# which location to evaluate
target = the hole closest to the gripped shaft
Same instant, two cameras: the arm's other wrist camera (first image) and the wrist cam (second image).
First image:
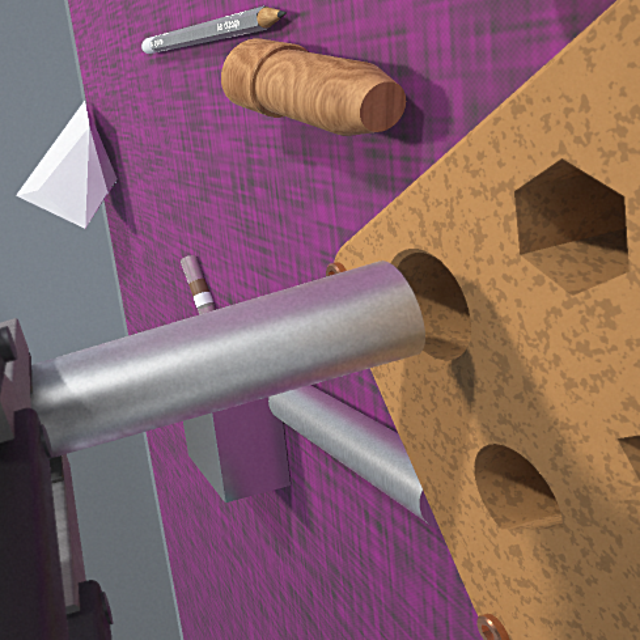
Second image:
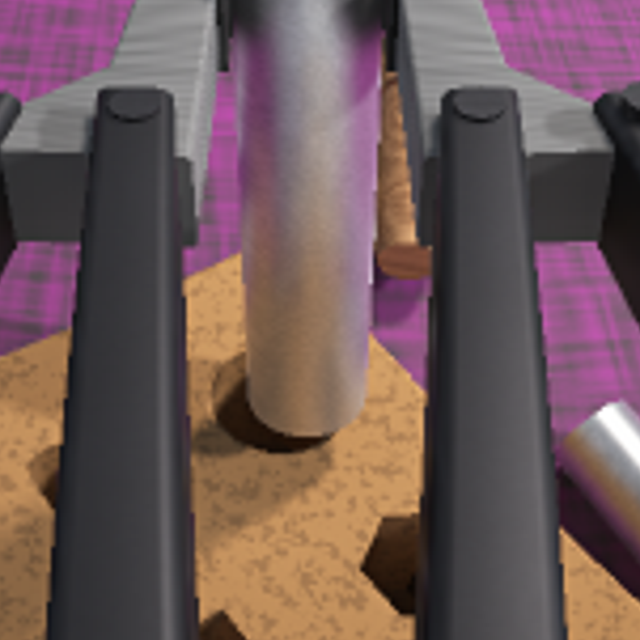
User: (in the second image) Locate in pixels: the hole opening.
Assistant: [277, 394]
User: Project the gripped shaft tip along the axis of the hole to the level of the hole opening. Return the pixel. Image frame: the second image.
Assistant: [300, 419]
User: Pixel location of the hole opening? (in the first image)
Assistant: [424, 307]
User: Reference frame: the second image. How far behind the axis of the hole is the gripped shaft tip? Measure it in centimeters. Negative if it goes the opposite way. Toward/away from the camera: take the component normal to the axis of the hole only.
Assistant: -0.37
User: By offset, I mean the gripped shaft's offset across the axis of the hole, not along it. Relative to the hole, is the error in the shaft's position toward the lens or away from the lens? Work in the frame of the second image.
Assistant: Toward the lens
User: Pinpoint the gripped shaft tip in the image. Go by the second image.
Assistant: [307, 392]
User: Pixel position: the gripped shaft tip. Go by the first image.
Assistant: [397, 307]
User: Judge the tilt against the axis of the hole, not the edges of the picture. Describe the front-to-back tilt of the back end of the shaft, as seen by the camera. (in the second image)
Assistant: Leaning away from the camera
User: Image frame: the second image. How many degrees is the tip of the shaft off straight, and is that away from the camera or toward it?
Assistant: 7°, toward the camera
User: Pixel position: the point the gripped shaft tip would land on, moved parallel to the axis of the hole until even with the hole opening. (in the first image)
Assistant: [441, 296]
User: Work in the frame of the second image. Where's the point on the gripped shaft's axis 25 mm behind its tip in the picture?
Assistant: [307, 277]
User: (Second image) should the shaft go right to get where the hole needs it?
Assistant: no
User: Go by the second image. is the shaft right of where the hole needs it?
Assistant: yes
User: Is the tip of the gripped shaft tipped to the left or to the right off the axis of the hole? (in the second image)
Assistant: right
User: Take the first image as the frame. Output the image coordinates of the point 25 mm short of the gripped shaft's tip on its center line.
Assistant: [258, 347]
